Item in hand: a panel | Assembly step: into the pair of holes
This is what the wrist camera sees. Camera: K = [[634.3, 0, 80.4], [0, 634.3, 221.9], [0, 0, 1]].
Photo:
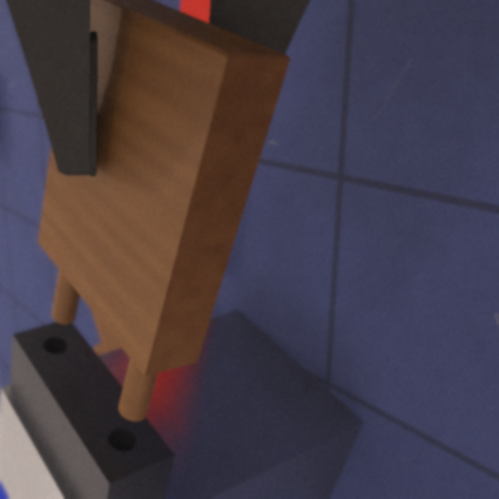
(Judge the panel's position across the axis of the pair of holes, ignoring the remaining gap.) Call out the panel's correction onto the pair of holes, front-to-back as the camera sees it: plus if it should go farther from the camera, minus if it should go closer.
+2 mm
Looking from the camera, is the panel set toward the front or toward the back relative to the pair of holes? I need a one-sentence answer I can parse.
It is set toward the front.
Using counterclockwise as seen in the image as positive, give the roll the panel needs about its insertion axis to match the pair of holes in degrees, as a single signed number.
2
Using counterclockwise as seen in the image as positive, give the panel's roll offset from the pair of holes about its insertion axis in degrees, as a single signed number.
-2
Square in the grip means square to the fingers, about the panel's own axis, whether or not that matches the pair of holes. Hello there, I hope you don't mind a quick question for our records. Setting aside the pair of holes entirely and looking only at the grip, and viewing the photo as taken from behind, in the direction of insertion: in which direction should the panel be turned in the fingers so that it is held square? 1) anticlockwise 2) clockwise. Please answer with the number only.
2
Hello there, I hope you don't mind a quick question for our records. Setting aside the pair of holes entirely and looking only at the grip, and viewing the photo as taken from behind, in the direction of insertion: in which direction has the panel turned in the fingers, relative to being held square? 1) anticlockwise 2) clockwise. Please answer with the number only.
1
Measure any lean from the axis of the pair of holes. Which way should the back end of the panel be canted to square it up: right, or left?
It should be canted left.
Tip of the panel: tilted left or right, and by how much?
Left by 4°
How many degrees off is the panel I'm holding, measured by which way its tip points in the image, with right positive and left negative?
-4°
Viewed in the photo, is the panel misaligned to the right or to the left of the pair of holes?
Right
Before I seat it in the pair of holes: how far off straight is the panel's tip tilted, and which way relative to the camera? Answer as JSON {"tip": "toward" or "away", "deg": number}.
{"tip": "toward", "deg": 4}
